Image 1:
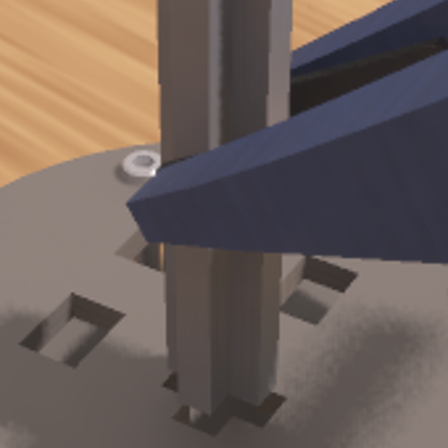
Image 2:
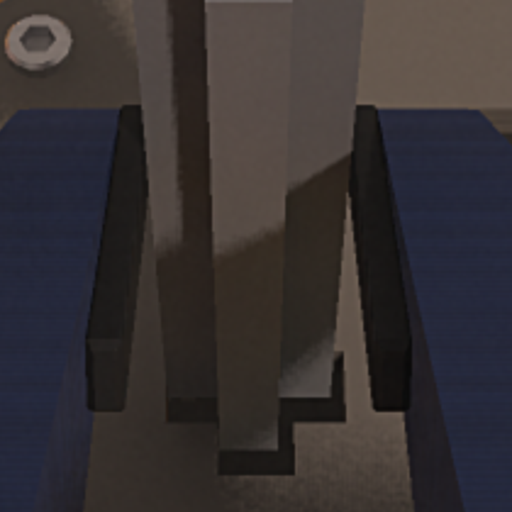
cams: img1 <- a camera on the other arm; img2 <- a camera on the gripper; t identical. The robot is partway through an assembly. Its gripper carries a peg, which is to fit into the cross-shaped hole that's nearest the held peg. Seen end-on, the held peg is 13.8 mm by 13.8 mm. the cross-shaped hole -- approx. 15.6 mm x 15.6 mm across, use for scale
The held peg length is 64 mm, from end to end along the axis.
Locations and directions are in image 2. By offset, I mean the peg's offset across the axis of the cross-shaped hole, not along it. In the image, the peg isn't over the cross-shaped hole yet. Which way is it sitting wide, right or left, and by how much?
Left, 0.6 mm
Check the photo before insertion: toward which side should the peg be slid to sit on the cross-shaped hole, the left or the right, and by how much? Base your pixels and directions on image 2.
The right, 0.6 mm
